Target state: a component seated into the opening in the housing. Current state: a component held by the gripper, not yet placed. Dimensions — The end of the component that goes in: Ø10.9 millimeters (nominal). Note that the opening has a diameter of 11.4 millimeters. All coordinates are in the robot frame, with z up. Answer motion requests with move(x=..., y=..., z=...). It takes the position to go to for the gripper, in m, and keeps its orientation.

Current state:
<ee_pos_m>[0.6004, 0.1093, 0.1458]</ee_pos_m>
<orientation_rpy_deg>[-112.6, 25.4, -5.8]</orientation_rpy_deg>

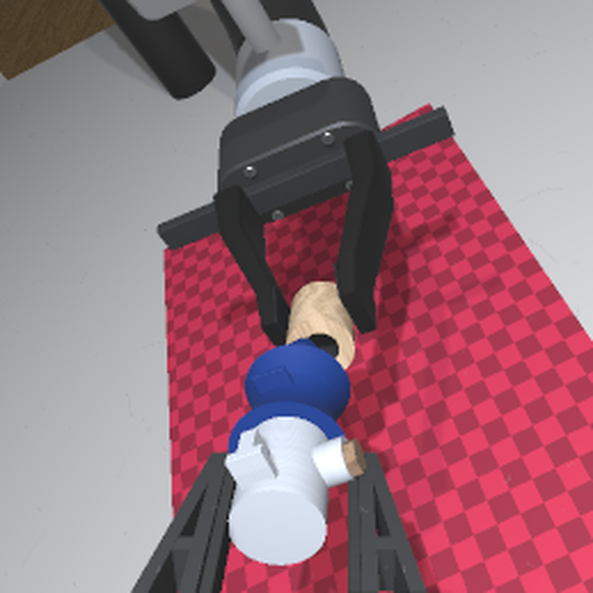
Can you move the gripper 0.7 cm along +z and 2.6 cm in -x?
move(x=0.5744, y=0.1093, z=0.1528)

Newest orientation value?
[-112.6, 25.4, -5.8]
